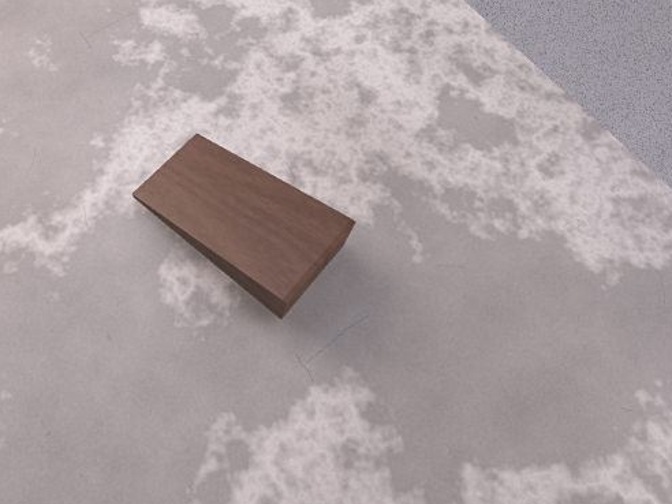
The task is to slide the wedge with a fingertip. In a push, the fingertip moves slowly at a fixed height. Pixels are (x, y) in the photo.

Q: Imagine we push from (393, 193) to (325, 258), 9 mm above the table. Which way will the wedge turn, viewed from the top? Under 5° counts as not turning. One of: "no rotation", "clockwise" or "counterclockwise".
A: clockwise
